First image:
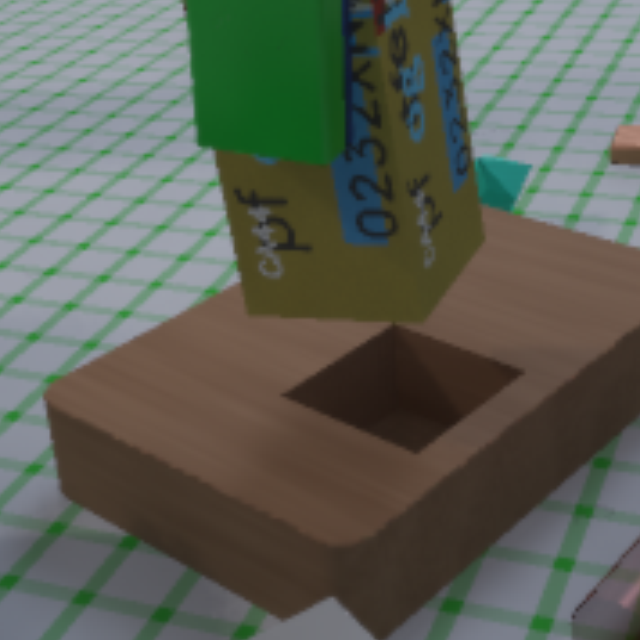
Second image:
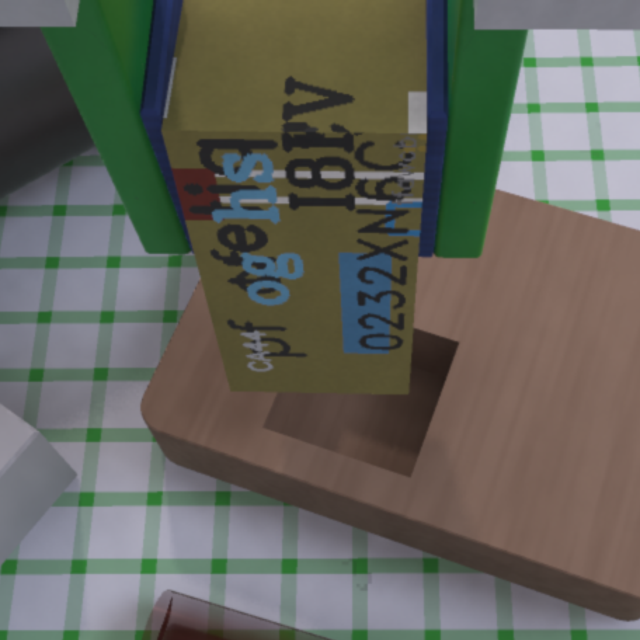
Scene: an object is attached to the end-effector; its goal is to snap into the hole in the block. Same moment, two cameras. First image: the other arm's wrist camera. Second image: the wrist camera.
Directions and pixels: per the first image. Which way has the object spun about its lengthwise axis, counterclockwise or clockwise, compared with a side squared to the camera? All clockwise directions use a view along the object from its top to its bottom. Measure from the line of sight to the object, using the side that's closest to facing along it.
clockwise
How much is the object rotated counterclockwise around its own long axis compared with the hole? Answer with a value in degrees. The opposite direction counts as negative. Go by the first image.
18
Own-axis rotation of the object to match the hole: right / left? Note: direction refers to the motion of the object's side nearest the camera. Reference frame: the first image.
left
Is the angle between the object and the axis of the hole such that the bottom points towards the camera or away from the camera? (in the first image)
towards
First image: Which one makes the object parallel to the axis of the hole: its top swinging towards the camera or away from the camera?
towards
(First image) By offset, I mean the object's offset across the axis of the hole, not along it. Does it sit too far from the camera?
No.
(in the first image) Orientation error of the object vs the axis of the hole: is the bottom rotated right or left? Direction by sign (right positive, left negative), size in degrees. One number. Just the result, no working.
5
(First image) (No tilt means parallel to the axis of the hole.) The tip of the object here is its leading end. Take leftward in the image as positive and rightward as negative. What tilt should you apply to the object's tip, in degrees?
5°
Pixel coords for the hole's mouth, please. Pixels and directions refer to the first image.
(404, 383)
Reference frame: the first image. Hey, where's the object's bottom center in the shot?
(370, 276)
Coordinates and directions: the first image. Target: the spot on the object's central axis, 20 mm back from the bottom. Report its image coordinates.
(348, 154)
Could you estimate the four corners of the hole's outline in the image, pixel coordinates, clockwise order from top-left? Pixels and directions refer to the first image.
(280, 395), (393, 323), (526, 371), (416, 454)
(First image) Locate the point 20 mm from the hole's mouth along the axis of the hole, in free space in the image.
(396, 272)
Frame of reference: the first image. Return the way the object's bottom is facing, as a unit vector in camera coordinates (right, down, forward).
[0.15, 0.93, 0.33]
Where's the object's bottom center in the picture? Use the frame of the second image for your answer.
(323, 318)
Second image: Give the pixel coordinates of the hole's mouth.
(362, 384)
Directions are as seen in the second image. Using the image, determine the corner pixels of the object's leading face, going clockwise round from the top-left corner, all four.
(245, 248), (409, 250), (408, 394), (230, 391)
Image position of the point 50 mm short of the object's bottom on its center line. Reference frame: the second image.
(304, 82)
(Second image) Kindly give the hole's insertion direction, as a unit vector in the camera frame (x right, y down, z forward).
[0.02, 0.39, 0.92]
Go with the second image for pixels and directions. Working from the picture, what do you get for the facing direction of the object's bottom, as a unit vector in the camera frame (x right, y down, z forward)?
[0.02, 0.47, 0.88]
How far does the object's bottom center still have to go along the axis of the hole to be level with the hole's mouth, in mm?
22.1 mm
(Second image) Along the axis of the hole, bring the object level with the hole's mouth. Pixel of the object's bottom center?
(329, 374)
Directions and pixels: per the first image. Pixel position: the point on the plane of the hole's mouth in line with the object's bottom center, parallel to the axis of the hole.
(379, 401)
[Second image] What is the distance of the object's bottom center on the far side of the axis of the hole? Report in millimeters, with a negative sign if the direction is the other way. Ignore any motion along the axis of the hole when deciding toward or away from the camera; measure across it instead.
2.4
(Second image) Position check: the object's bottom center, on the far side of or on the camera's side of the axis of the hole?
far side
